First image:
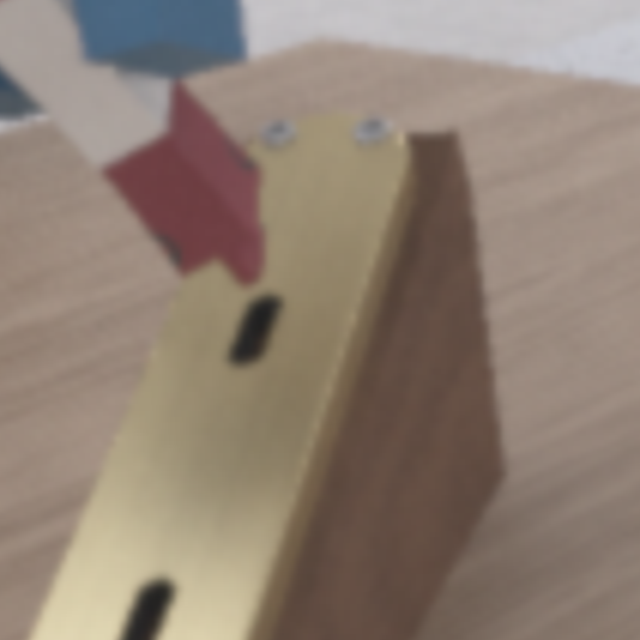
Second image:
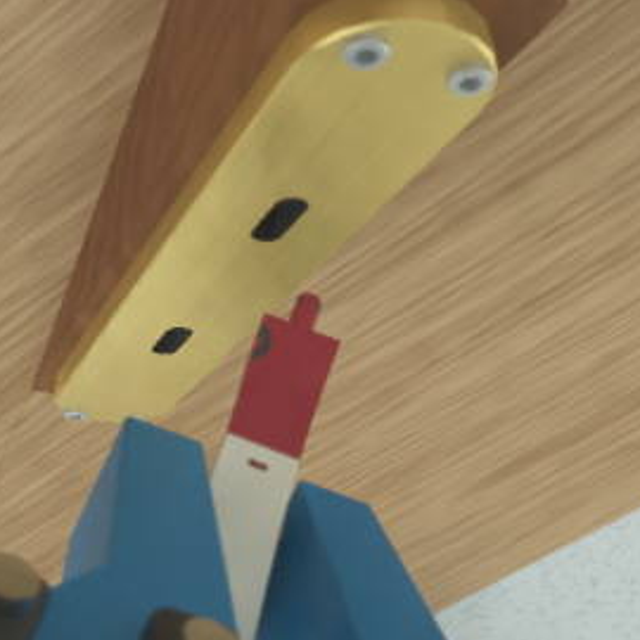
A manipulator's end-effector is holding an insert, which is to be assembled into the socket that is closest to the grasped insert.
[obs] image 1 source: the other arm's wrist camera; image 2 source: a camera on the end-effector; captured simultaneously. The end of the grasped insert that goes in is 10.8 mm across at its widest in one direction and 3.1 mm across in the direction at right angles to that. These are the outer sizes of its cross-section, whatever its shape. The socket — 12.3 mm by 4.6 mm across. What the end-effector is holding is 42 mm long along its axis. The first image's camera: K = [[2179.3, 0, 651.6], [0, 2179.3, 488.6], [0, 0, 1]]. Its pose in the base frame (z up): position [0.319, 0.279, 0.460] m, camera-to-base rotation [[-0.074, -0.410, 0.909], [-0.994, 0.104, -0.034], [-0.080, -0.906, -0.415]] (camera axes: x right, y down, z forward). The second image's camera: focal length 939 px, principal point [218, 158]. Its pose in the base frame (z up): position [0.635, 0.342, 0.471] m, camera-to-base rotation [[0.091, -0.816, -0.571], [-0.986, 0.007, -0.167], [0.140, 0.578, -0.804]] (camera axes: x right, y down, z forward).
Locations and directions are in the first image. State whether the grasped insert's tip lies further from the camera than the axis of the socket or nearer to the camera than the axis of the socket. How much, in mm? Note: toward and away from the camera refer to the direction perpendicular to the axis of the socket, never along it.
3.1 mm nearer

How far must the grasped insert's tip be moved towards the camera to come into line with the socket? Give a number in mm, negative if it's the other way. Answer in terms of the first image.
-3.1

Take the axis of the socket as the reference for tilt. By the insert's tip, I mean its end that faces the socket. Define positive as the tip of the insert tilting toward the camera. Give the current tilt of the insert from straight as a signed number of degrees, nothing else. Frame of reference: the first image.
8

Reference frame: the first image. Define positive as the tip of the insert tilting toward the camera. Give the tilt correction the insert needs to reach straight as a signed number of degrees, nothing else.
-8

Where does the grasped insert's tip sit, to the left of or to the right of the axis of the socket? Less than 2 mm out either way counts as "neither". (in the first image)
right

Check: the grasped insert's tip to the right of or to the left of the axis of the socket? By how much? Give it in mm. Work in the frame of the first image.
2.6 mm right

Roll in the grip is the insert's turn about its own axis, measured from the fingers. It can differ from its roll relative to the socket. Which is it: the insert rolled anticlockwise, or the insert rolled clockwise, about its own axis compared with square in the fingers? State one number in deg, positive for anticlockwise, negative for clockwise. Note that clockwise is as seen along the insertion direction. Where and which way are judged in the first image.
15

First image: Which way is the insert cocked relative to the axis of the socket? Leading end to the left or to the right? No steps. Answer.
right

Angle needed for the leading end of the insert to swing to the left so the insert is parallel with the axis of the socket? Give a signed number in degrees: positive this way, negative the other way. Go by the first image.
18

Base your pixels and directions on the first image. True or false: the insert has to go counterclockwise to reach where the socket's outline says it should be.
False.

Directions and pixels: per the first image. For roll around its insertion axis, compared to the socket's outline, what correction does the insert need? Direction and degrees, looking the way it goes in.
Clockwise 14°
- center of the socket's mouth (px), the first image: [255, 329]
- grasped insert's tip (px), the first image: [254, 258]
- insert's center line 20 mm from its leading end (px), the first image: [141, 126]
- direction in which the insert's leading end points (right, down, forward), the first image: [0.47, 0.62, 0.63]
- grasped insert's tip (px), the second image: [304, 312]
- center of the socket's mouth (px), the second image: [278, 220]
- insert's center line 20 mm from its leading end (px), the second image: [257, 456]
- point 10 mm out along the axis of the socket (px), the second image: [282, 288]
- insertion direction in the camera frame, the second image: [0.00, -0.83, 0.56]
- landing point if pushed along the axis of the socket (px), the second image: [299, 230]
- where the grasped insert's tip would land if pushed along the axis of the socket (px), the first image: [282, 338]

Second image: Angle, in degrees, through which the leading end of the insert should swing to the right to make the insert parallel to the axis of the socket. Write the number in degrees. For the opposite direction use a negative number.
-19

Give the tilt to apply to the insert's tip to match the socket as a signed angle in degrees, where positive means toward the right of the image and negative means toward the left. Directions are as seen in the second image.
-19°
